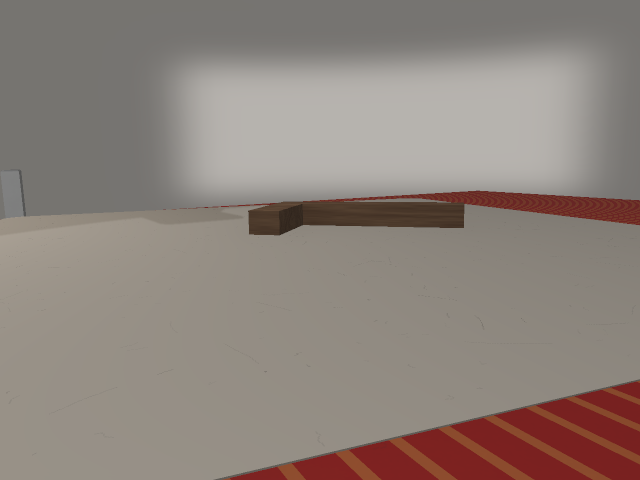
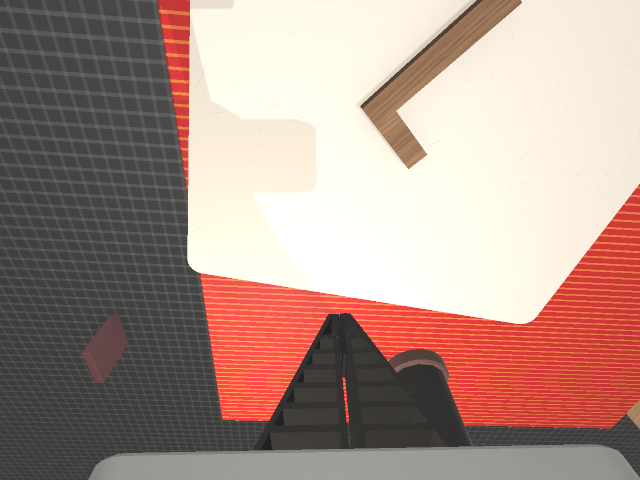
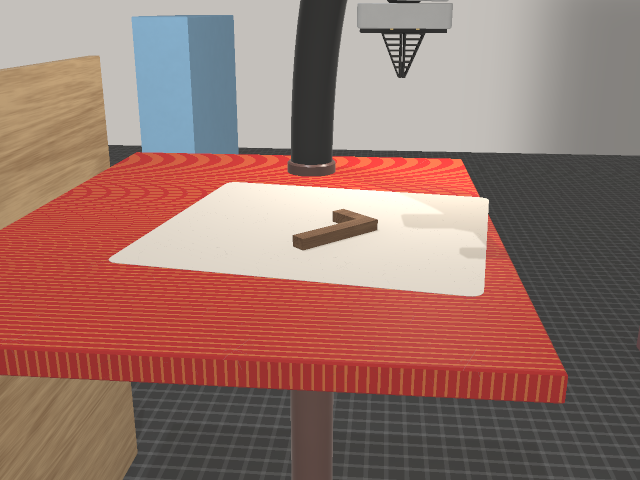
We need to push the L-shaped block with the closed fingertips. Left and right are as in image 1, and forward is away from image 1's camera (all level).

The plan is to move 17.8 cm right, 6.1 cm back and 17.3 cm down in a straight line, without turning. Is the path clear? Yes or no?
Yes
